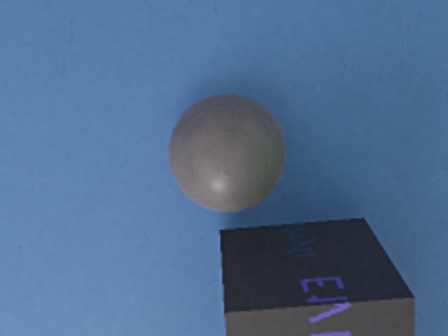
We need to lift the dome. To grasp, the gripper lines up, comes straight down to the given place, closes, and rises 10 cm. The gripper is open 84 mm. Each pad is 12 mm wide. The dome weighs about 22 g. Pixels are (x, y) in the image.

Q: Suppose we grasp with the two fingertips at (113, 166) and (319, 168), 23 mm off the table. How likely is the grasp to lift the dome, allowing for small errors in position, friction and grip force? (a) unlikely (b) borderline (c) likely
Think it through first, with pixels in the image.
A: Way in: clear.
The fingers overlap it by 3 mm from their tips.
They meet a corner or a slope.
That's too steep for friction to hold.
Answer: a
